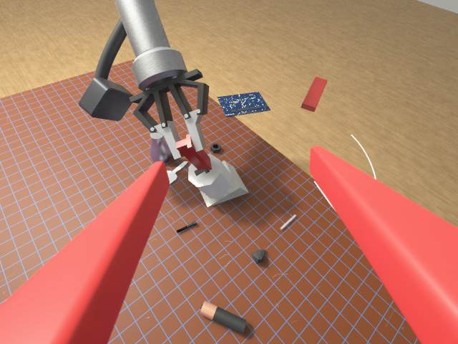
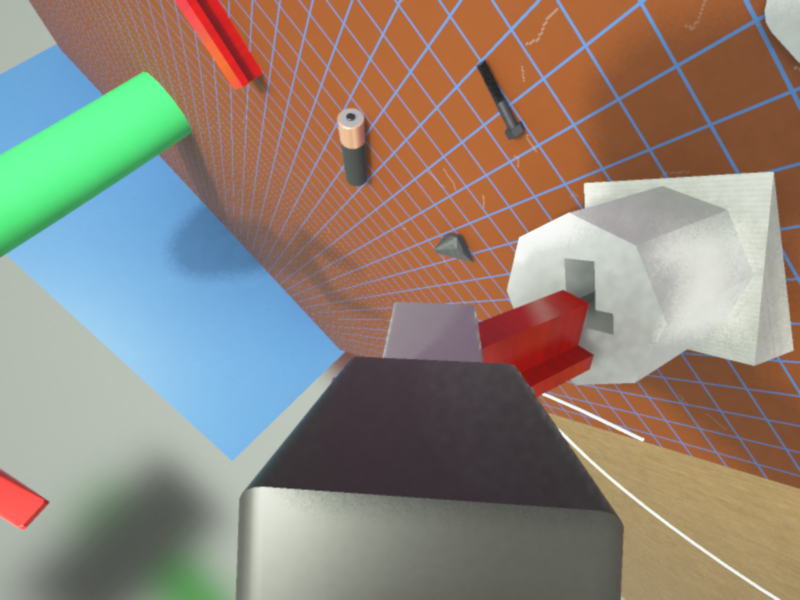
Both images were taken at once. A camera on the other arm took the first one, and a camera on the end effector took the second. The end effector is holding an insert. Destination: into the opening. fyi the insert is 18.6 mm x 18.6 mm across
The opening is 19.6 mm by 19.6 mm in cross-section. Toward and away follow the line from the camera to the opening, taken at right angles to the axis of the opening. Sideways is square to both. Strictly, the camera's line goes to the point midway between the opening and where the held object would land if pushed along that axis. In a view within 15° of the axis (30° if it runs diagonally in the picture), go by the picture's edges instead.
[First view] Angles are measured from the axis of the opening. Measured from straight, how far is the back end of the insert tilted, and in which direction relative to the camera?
2°, toward the camera

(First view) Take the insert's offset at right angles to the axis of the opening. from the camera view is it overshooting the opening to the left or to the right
to the right

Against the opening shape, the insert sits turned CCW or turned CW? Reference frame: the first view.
CW

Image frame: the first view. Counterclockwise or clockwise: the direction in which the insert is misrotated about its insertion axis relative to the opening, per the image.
clockwise

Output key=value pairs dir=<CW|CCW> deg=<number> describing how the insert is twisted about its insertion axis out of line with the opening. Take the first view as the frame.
dir=CW deg=16
